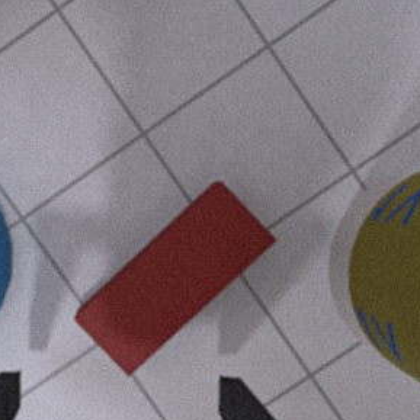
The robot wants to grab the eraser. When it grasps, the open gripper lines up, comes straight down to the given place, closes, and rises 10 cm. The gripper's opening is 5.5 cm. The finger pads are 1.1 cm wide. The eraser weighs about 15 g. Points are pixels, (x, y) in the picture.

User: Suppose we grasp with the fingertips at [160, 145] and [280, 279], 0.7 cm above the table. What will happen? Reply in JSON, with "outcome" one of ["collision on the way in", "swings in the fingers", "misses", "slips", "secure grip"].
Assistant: {"outcome": "secure grip"}
